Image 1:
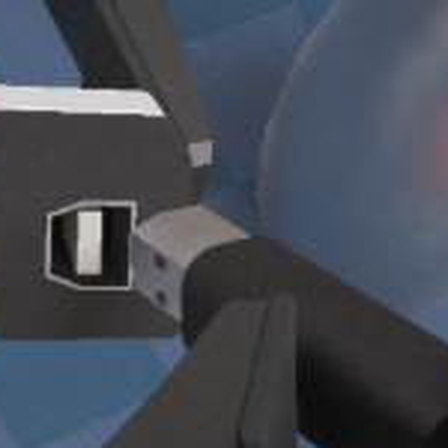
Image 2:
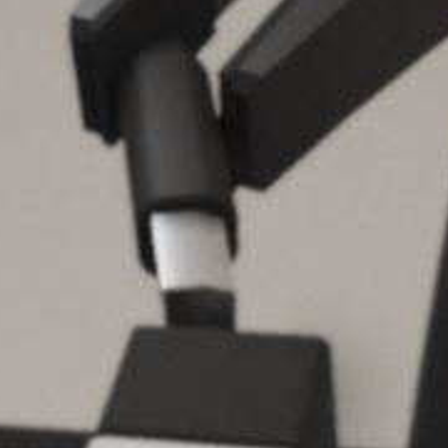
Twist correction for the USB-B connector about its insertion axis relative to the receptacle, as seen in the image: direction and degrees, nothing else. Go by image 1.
clockwise 6°
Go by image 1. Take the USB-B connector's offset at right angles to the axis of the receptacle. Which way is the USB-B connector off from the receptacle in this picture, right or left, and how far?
Right, 6.3 mm
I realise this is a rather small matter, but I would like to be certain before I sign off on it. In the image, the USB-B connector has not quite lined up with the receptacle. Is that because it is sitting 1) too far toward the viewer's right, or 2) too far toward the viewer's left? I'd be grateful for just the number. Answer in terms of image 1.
1
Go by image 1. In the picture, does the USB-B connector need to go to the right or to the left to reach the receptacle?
It needs to go to the left.
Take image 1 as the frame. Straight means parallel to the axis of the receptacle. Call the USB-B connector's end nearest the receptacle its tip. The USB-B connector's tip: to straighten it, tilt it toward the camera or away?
Away, by 9°.
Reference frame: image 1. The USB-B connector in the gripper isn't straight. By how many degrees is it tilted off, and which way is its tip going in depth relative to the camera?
9°, tip toward the camera
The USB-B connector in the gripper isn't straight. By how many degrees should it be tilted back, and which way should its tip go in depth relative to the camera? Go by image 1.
9°, tip away from the camera
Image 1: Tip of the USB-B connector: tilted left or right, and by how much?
Left by 17°
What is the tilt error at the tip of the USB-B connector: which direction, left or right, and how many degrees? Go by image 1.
Left, 17°
